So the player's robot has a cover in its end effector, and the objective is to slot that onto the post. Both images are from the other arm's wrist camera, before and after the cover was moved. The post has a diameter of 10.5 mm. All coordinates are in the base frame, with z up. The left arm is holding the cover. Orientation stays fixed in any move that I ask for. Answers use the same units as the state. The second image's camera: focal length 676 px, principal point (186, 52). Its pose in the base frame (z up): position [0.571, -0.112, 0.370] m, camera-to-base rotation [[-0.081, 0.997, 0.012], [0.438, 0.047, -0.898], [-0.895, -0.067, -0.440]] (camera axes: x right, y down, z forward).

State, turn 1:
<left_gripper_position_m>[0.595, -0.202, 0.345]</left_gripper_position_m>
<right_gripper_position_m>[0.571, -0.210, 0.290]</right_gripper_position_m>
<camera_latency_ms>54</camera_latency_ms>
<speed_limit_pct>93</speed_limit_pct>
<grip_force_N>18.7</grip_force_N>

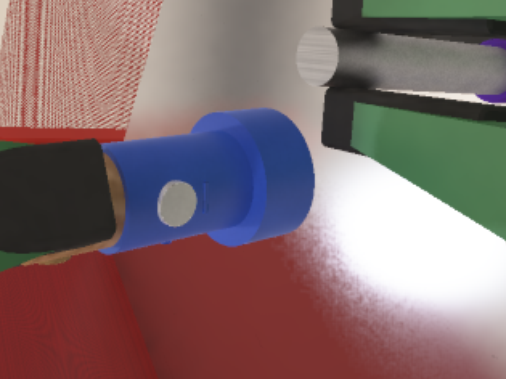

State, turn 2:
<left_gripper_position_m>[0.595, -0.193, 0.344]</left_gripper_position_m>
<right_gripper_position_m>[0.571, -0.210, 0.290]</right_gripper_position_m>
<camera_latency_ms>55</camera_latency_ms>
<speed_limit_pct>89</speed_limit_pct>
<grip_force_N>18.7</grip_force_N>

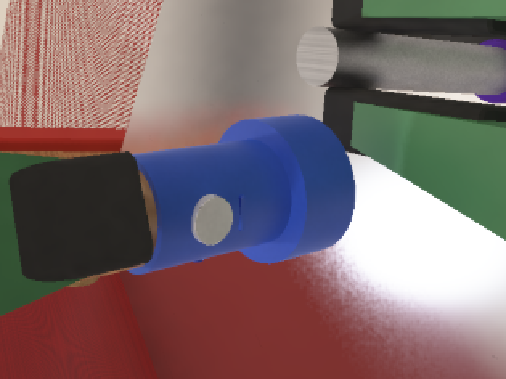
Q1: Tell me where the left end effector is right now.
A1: [0.595, -0.193, 0.344]
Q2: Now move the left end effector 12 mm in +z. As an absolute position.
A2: [0.595, -0.193, 0.356]
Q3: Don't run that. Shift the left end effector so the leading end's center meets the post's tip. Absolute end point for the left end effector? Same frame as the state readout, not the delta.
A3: [0.575, -0.201, 0.338]
